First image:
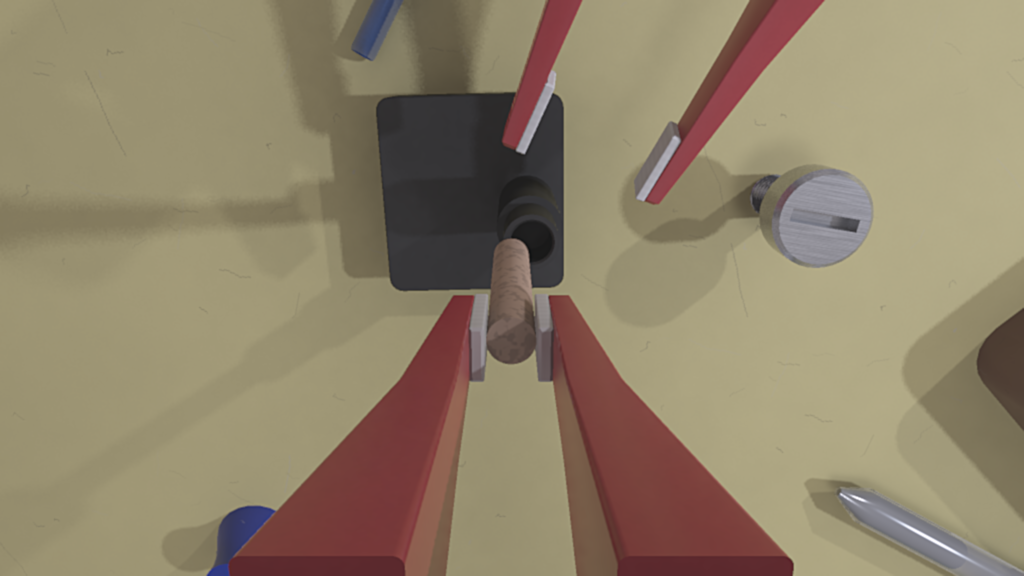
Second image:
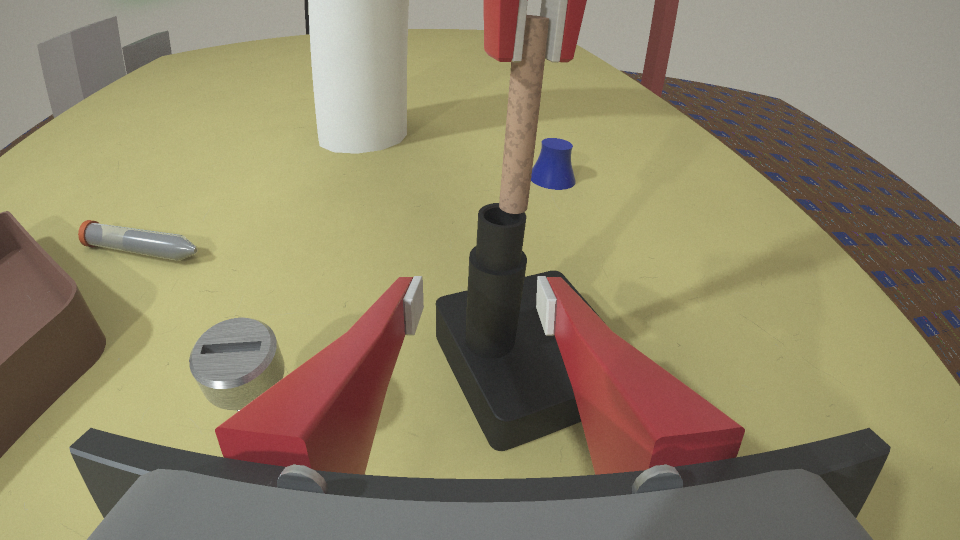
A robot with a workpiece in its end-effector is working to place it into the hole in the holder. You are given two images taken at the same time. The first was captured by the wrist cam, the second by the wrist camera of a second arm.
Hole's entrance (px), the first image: (531, 242)
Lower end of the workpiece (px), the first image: (511, 255)
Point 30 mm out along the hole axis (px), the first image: (535, 276)
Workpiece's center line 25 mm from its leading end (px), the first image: (511, 285)
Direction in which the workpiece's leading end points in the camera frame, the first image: [0.00, -0.30, 0.95]
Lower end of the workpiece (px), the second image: (513, 206)
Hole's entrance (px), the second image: (502, 214)
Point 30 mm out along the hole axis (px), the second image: (511, 119)
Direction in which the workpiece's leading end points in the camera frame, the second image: [-0.05, 0.79, 0.61]
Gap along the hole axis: 0.2 mm
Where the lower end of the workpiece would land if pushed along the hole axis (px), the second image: (513, 206)
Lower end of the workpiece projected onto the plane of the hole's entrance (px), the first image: (511, 255)
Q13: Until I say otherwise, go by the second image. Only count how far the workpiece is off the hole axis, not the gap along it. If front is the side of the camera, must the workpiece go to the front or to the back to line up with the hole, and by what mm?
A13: To the front, 5.4 mm.
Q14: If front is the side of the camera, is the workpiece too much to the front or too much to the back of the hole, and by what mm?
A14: Too much to the back, 5.4 mm.
